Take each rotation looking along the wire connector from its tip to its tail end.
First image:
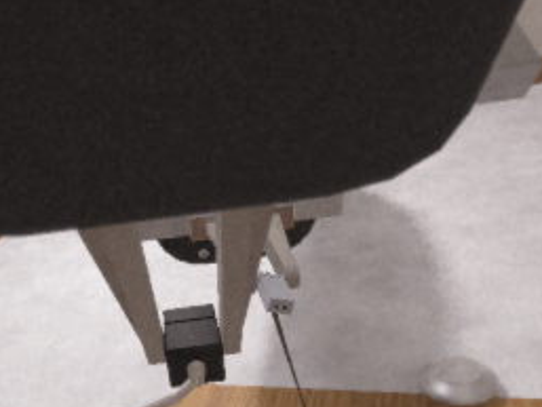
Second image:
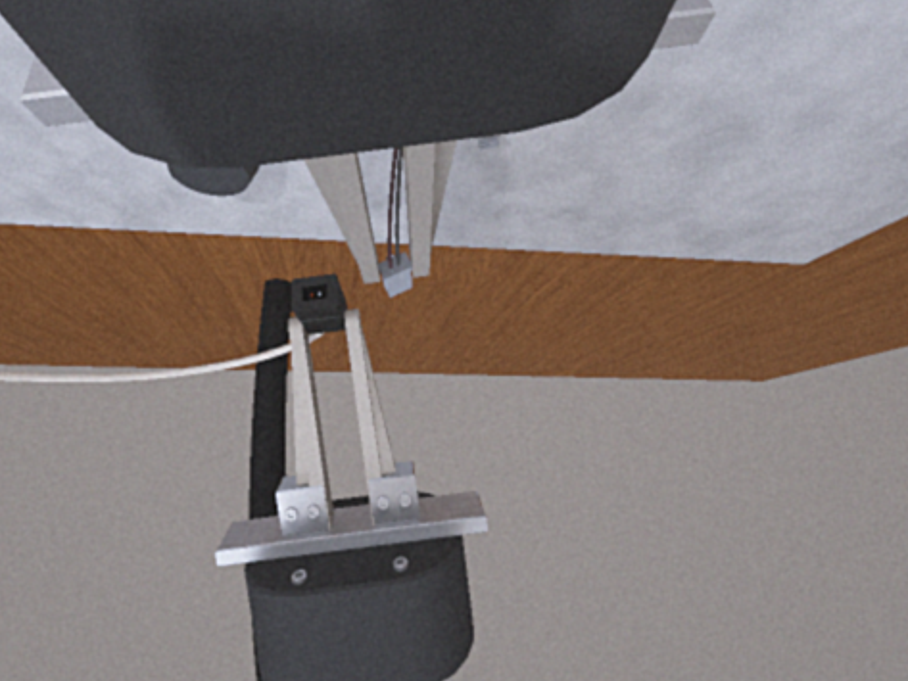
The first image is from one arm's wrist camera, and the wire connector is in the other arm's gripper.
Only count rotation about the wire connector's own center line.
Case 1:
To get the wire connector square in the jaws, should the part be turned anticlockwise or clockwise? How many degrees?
18° anticlockwise
